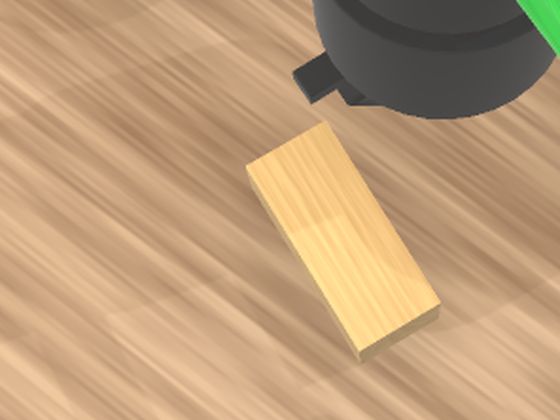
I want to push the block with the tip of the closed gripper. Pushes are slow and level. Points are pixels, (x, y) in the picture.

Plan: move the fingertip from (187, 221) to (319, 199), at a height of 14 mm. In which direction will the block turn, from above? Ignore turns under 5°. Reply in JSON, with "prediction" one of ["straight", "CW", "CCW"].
{"prediction": "CW"}
